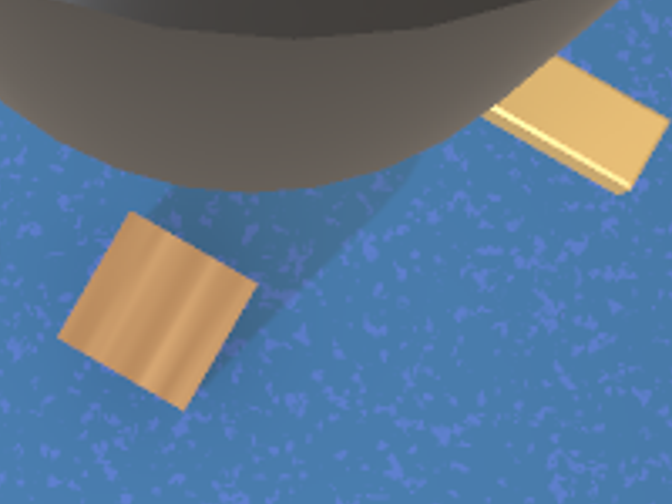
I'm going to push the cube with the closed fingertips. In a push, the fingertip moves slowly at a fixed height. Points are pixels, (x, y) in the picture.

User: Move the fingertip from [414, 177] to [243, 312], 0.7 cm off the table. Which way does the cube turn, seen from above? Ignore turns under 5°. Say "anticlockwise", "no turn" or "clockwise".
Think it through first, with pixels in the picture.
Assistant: In the picture, it goes mostly left.
The center of mass is at [159, 312].
The push's line passes below the center of mass.
Pushing left, below the center of mass, turns it clockwise.
Answer: clockwise
